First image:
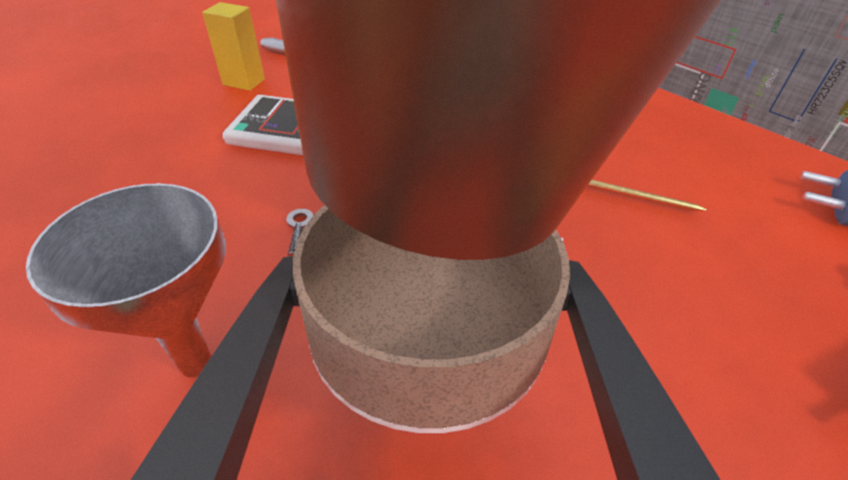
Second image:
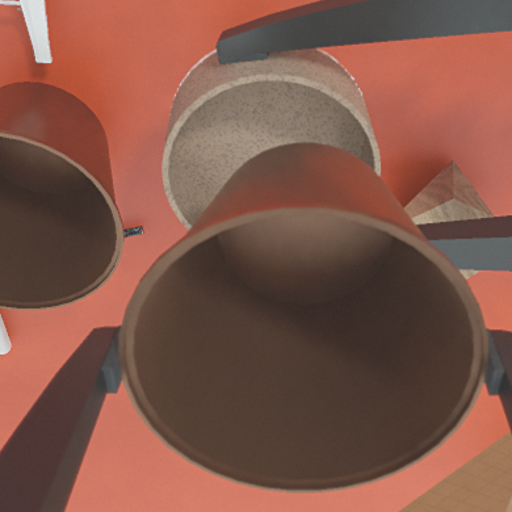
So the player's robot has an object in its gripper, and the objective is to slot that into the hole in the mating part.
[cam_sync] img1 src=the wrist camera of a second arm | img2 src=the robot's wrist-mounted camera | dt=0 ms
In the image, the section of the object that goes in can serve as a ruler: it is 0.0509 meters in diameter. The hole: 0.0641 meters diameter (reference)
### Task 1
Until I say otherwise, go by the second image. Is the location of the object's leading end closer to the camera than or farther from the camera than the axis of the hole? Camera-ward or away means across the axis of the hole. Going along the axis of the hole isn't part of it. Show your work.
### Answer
The second image: leading end at (305, 229), hole at (273, 178)
The first image: leading end at (437, 172), hole at (431, 250)
Let g be the gap along the axis, d the offset away from the second image's camera, and s the offset to the right in the second image
s ≈ 8.2 mm
In the second image it looks 14.4 mm out along the axis: 0.54 g + 0.84 d - 0.03 s = 14.4
In the first image it looks 15.4 mm out along the axis: 0.72 g + 0.05 d - 0.69 s = 15.4
Solving: g = 29.3 mm, d = -1.4 mm
=> closer

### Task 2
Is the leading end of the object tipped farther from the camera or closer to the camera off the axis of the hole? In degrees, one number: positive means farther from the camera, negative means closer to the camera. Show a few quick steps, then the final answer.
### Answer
Leading end at (305, 229)
50 mm back along its center line: (304, 340)
If it were straight, that would be at (321, 364)
The difference has a component of 23.4 px closer to the camera
At about 3.07 px/mm, that's 23.4 / 3.07 = 7.6 mm
Its tail end leans asin(7.6 / 50) = 9° that way, so its leading end points farther from the camera
=> 9

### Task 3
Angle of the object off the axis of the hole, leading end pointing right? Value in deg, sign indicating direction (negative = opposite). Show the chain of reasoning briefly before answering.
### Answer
Leading end at (305, 229)
50 mm back along its center line: (304, 340)
If it were straight, that would be at (321, 364)
The difference has a component of 15.0 px left
At about 4.55 px/mm, that's 15.0 / 4.55 = 3.3 mm
Its tail end leans asin(3.3 / 50) = 4° that way, so its leading end points right
=> 4
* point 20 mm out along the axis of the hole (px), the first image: (433, 184)
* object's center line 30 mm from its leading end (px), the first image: (473, 14)
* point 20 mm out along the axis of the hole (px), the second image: (275, 216)
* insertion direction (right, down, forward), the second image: [-0.09, -0.68, 0.73]
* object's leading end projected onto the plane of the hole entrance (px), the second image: (299, 173)
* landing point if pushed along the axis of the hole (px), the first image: (433, 274)
